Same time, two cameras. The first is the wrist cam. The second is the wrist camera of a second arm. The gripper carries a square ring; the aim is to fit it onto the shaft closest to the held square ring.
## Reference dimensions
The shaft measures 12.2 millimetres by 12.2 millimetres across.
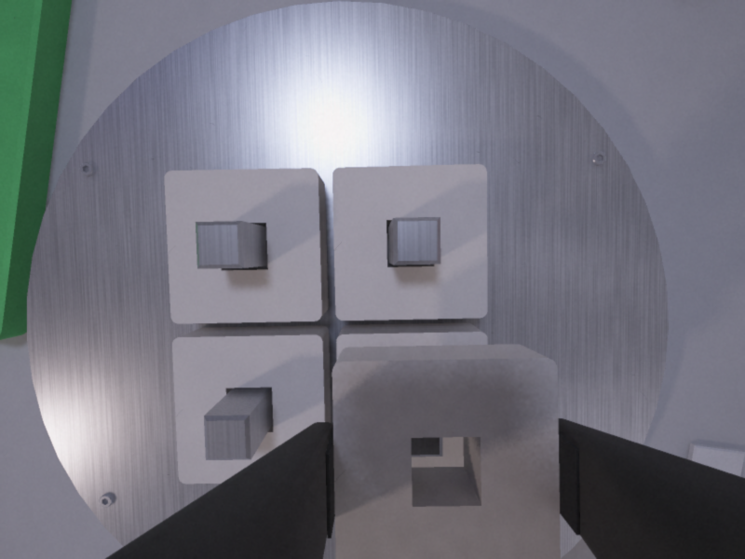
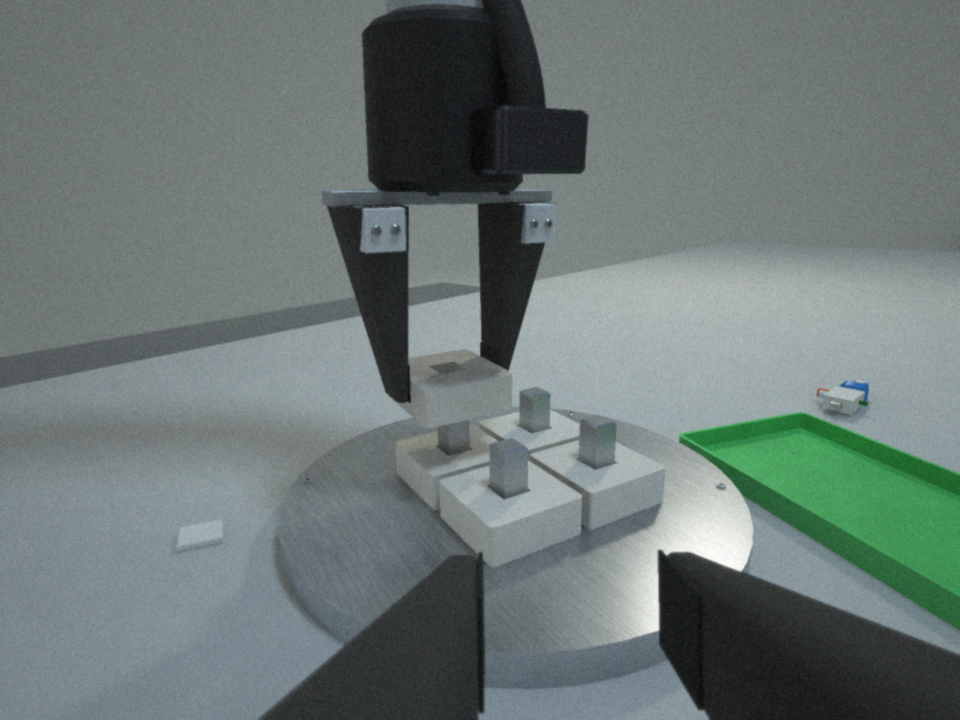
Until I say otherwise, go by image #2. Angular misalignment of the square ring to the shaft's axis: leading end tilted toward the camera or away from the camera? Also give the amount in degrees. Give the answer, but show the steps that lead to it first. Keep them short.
Leading end at (448, 402)
10 mm back along its center line: (448, 383)
If it were straight, that would be at (447, 383)
The difference has a component of 0.3 px toward the camera
At about 0.63 px/mm, that's 0.3 / 0.63 = 0.5 mm
Its back end leans asin(0.5 / 10) = 3° that way, so its leading end points away from the camera
=> Away, 3 degrees
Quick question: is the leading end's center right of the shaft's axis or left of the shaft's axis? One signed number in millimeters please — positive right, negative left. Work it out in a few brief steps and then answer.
Leading end at (448, 402), shaft at (452, 408)
Gap along the axis ≈ 4.7 mm
Pushed straight on, it lands at (448, 411)
Its miss has a component of 4.2 px left
Scale that way ≈ 1.98 px/mm
Offset = 4.2 / 1.98 = 2.1 mm
=> -2.1
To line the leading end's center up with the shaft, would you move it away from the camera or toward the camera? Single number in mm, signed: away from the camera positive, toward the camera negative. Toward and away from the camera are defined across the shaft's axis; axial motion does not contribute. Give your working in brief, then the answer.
Image #2: leading end at (448, 402), shaft at (452, 408)
Image #1: leading end at (434, 438), shaft at (420, 436)
Let g be the gap along the axis, d the offset away from image #2's camera, and s the offset to the right in image #2
s ≈ -2.1 mm
In image #2 it looks 3.4 mm out along the axis: 0.93 g + 0.35 d = 3.4
In image #1 it looks 3.4 mm across the axis (right is positive): -0.65 d - 0.76 s = 3.4
Solving: g = 4.7 mm, d = -2.8 mm
=> 2.8
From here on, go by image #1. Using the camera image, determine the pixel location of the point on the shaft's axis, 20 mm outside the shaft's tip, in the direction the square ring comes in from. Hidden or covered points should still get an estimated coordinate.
(430, 475)
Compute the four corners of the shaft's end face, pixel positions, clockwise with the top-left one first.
(400, 417), (439, 416), (439, 454), (401, 455)
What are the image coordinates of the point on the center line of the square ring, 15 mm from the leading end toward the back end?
(443, 464)
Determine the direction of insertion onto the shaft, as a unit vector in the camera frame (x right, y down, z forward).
[0.01, -0.06, 1.00]
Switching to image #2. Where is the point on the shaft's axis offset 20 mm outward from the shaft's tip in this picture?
(451, 371)
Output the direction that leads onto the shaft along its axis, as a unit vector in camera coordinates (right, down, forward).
[0.02, 0.96, 0.28]
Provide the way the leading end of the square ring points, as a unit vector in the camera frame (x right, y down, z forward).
[-0.01, 0.95, 0.32]
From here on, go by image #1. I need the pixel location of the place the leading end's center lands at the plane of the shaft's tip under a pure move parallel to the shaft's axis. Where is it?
(431, 430)
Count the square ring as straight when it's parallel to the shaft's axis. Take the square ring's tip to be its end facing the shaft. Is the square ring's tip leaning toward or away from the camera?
It's leaning away from the camera.
